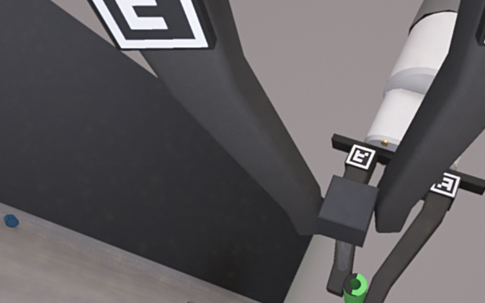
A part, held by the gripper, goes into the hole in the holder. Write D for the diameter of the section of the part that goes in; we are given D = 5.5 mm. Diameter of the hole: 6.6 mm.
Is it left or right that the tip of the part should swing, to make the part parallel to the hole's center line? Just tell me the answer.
Right

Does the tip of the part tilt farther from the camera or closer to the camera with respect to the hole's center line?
Farther

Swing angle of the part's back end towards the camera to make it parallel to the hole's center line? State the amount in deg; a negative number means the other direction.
-7

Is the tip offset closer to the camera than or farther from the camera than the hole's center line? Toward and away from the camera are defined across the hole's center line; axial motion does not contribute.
Farther

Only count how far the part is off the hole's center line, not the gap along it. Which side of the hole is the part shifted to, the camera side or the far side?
The far side, 2.7 mm.
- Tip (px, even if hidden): [342, 265]
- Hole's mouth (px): [355, 284]
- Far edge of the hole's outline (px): [355, 278]
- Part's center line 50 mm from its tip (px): [346, 228]
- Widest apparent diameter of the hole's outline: 12 px
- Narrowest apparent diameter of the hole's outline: 11 px
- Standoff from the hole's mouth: 19.4 mm
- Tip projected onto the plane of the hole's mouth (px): [343, 279]
